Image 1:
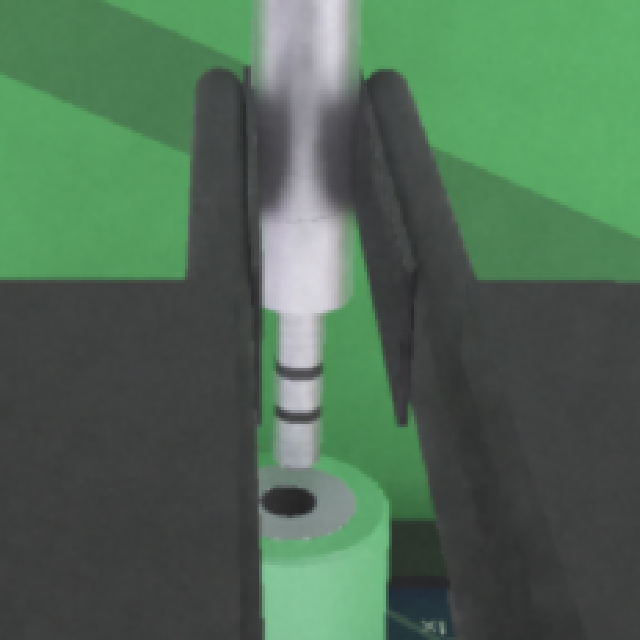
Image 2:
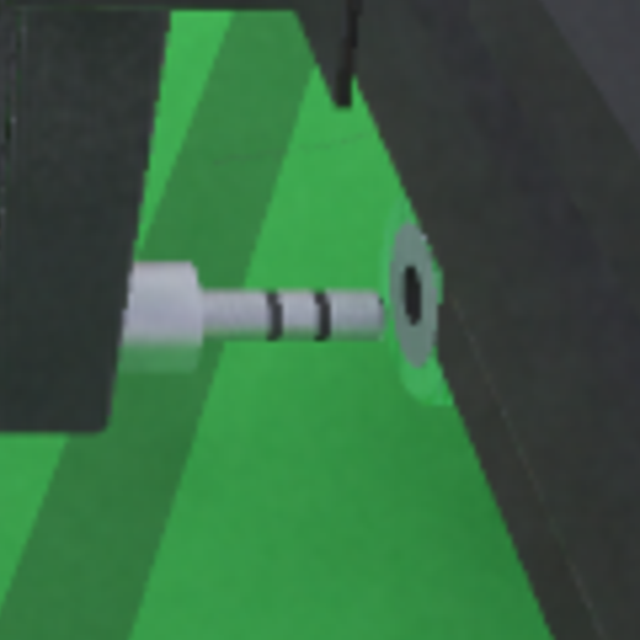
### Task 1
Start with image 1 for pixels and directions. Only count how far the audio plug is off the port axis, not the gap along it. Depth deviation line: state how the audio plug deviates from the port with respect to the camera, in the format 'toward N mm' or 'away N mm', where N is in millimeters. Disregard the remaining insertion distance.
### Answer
away 3 mm
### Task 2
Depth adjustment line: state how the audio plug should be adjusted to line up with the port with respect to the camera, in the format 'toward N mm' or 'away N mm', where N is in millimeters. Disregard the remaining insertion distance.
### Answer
toward 3 mm
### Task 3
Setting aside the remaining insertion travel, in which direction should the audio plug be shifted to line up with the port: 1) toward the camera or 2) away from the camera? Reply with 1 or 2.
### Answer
1
